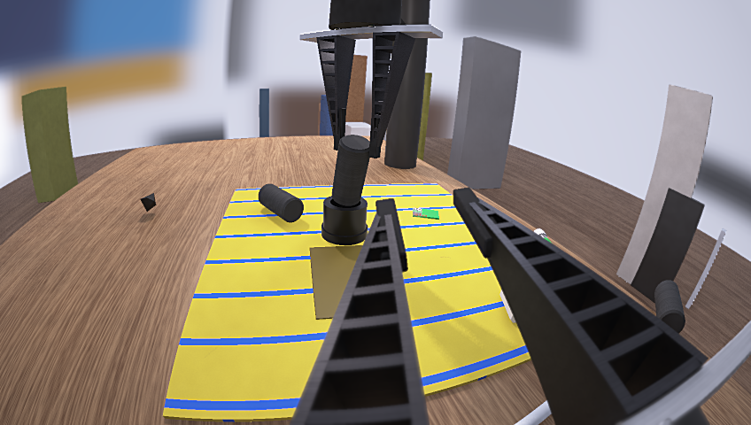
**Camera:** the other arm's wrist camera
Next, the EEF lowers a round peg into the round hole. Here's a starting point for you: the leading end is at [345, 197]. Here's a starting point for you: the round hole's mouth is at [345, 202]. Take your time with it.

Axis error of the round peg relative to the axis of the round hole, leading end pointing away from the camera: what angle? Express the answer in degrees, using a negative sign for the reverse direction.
+19
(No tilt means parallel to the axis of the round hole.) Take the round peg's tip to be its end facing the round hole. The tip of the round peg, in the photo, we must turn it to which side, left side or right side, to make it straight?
right
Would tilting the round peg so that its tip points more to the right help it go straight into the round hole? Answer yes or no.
yes
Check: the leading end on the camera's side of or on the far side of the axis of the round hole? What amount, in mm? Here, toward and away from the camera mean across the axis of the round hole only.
Unclear from this view: probably between 3.0 mm to the camera's side and 8.0 mm to the far side. A closer look or another angle would help.
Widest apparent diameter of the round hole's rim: 31 px
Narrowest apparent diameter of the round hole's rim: 11 px
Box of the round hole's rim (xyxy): [330, 196, 360, 208]
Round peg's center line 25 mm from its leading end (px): [349, 176]
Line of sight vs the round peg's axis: 50°
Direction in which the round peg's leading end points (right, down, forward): [-0.20, 0.72, 0.66]
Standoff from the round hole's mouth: 4.4 mm
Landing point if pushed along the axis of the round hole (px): [345, 201]
